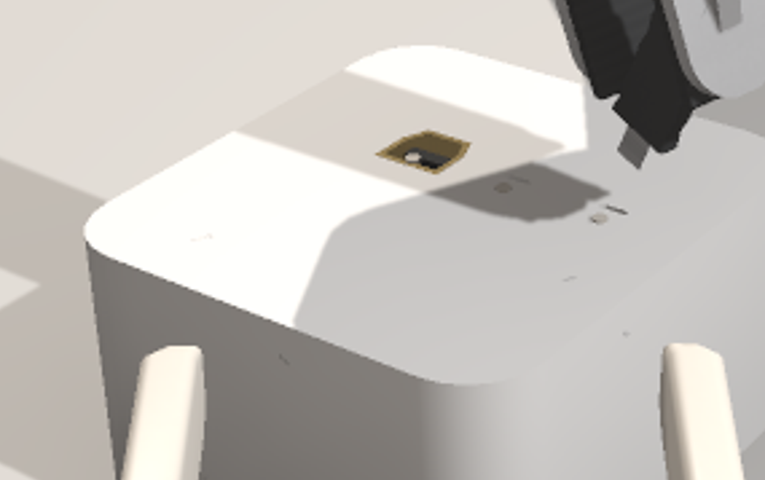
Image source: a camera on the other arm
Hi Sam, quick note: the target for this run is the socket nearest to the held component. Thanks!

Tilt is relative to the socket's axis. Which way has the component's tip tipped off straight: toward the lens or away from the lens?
Away from the lens, by 14°.
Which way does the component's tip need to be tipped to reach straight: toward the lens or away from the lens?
Toward the lens, by 14°.
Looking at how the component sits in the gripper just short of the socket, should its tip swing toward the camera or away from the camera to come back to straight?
Its tip should swing 14° toward the camera.
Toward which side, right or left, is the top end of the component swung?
right
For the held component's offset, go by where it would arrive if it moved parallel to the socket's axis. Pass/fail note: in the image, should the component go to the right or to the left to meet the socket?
To the left
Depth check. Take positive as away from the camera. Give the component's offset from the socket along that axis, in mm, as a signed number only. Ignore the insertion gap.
+2.0
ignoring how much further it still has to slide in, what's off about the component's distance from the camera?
it's too far
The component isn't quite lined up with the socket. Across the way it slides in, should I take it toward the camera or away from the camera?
toward
